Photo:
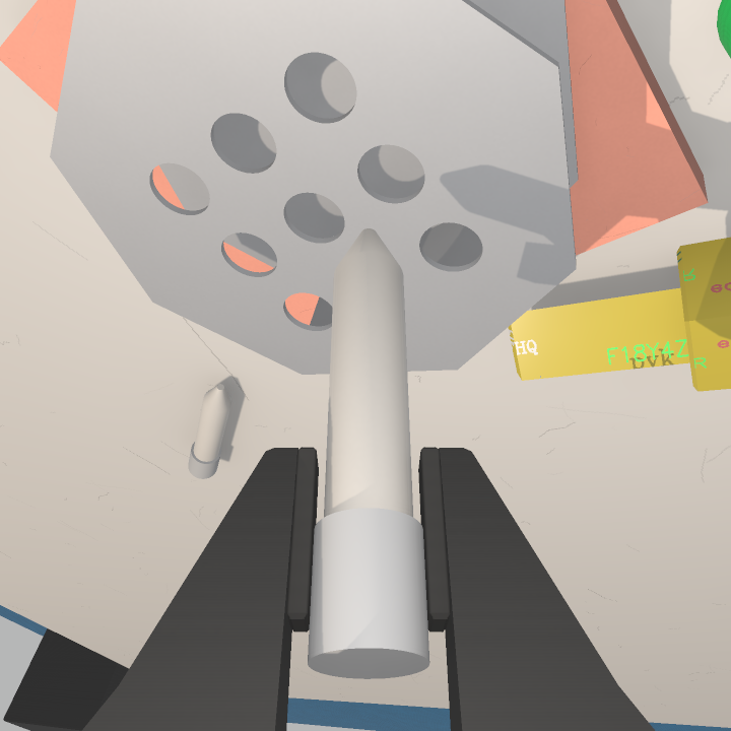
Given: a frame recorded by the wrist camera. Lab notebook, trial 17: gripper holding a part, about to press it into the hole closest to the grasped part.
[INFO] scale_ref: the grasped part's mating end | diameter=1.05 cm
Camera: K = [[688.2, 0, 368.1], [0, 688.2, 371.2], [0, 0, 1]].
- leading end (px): (368, 234)
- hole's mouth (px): (390, 175)
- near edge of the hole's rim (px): (399, 146)
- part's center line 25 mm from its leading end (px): (368, 359)
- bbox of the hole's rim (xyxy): [357, 144, 424, 203]
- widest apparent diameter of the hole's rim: 69 px
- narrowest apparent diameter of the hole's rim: 57 px
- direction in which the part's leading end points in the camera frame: [0.00, -0.80, 0.59]
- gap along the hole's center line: 20.1 mm
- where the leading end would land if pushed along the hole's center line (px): (391, 161)
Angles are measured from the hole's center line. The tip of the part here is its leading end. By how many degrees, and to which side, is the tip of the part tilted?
11.6° to the left
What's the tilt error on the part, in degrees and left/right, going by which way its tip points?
11.6° left
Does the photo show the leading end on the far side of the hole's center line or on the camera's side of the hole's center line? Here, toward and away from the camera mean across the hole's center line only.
camera's side
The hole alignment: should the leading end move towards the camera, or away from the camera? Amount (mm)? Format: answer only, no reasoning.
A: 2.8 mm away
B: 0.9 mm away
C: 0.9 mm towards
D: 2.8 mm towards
A
